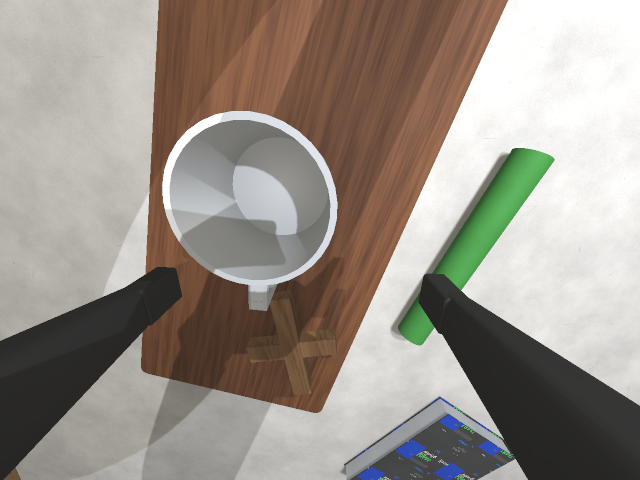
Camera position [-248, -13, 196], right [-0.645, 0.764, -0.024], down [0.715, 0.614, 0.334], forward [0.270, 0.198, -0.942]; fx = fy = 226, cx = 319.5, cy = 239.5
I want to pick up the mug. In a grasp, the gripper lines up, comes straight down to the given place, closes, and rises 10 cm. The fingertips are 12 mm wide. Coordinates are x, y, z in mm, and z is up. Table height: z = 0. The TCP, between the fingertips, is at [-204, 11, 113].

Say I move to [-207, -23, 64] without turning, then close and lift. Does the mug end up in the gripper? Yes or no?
Yes

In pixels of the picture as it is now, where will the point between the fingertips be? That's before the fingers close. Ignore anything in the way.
[265, 204]

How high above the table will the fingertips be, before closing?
64 mm
